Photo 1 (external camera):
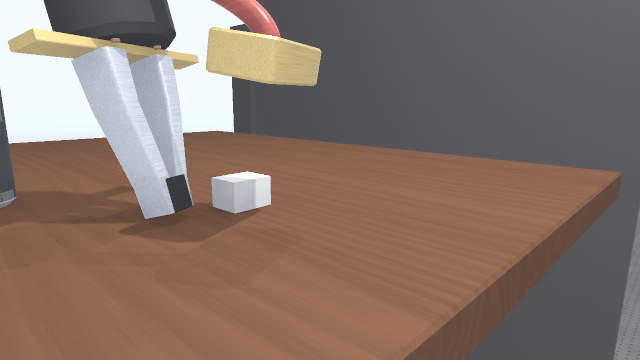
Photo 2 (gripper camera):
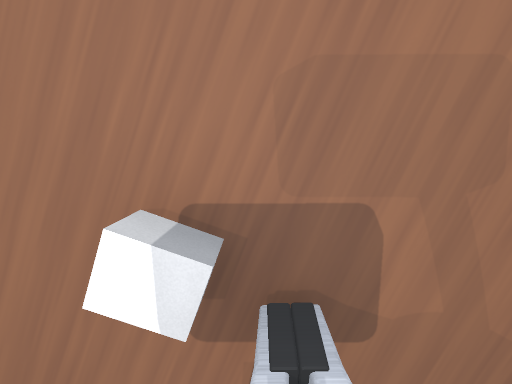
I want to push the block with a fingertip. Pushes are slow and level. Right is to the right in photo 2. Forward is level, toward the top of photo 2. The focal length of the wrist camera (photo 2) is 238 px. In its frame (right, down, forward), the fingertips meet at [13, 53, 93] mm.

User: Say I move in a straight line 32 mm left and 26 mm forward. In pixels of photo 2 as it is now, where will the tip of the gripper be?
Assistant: [205, 264]

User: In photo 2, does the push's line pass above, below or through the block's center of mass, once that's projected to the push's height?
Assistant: Above it

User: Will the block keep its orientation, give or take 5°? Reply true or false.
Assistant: false
